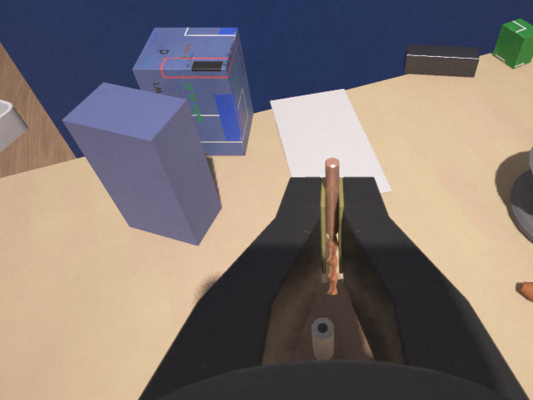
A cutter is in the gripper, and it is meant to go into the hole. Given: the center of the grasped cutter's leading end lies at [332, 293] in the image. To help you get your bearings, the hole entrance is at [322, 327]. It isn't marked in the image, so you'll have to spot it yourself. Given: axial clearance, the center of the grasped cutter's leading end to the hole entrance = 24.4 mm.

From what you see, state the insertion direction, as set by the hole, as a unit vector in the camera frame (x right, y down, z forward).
[0.01, 0.63, 0.78]
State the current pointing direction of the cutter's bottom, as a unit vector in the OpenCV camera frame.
[0.00, 0.69, 0.72]
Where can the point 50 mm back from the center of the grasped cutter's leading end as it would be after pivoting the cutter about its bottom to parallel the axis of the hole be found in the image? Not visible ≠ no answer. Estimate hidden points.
[331, 205]
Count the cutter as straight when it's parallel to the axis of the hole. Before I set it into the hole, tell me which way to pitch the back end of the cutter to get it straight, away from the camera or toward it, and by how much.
Toward the camera by 5.2°
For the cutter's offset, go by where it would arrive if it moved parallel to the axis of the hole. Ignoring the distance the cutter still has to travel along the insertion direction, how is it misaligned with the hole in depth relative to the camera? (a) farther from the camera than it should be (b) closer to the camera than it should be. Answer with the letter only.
a
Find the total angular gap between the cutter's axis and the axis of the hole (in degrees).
5.2°
